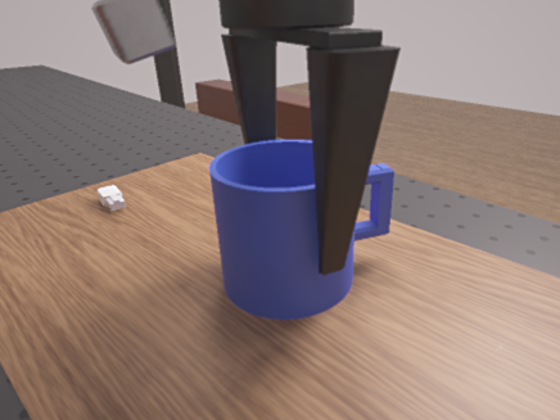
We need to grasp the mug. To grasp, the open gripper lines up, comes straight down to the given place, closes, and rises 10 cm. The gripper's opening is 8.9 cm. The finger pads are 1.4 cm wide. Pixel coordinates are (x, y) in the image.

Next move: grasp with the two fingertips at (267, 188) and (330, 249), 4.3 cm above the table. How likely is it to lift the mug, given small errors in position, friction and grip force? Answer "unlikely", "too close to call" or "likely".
likely
